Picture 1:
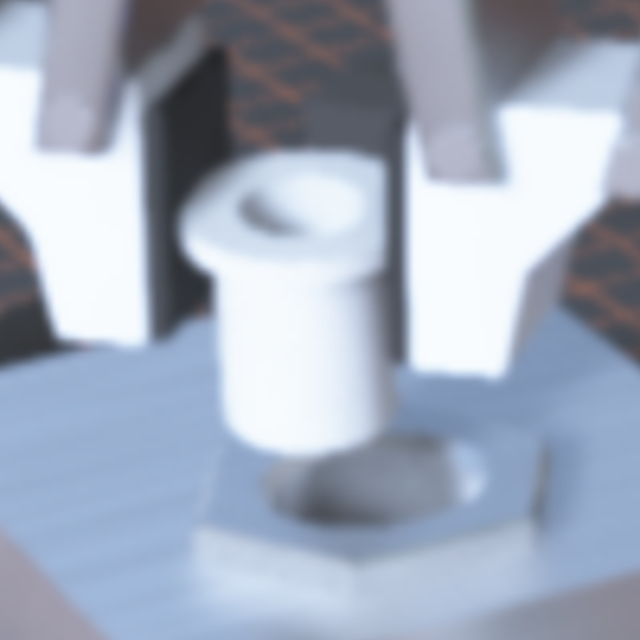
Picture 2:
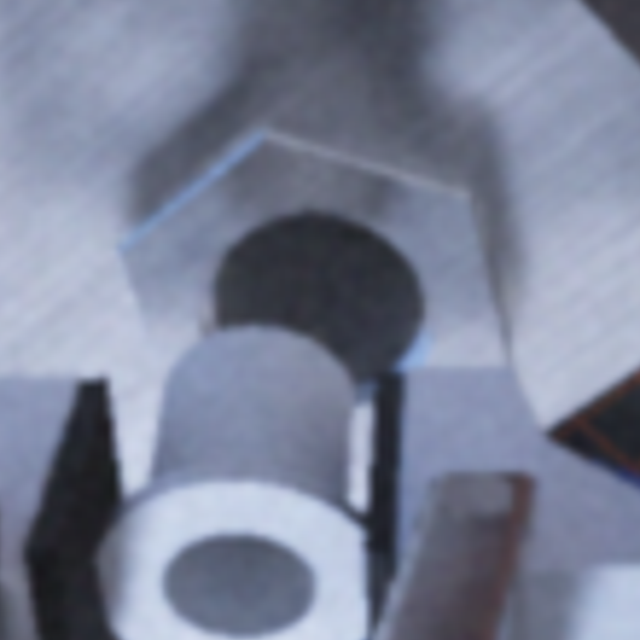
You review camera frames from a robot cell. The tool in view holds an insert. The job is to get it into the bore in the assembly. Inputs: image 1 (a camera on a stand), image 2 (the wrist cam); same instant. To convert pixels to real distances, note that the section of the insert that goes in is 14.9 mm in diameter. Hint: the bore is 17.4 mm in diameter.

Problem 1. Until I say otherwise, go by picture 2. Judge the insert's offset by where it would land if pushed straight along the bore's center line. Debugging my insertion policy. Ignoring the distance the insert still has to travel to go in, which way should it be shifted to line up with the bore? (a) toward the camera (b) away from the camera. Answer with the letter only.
a
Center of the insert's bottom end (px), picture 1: (312, 407)
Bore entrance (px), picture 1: (372, 479)
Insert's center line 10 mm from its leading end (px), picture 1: (306, 304)
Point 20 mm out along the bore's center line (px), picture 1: (352, 266)
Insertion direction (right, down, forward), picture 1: [0.08, 0.88, 0.46]
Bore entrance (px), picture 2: (316, 312)
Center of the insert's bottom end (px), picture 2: (258, 400)
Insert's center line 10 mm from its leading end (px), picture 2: (249, 491)
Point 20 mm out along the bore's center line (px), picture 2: (285, 471)
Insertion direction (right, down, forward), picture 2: [0.04, -0.53, 0.85]
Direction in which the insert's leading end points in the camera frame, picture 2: [-0.02, -0.59, 0.81]
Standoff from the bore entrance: 0.80 cm
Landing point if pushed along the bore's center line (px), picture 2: (272, 341)
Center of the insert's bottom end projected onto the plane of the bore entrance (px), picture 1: (320, 491)
